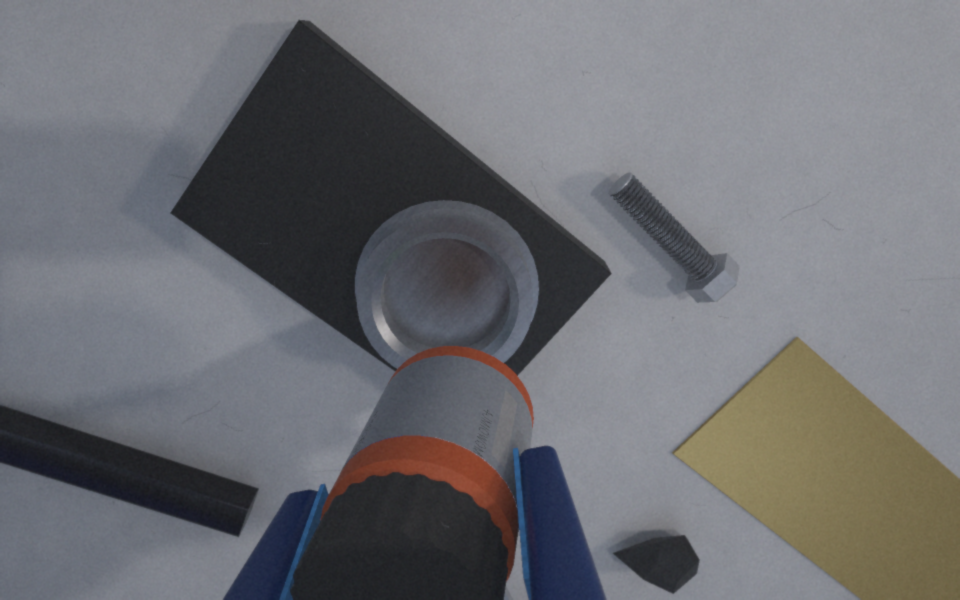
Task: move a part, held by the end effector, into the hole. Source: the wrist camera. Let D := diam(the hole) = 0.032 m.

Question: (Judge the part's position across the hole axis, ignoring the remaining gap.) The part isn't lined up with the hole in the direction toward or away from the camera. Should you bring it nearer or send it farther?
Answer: Nearer
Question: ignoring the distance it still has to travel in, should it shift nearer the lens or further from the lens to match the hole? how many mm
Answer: nearer the lens, 10.0 mm
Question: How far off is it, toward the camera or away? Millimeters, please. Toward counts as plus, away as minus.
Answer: -10.0 mm
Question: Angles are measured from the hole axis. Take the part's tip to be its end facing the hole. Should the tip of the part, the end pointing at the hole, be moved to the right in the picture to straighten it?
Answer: No
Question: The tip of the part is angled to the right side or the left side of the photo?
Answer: It is angled to the right side.
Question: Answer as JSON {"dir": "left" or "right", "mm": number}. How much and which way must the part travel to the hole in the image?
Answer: {"dir": "left", "mm": 5.3}
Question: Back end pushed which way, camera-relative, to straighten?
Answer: Toward the camera.
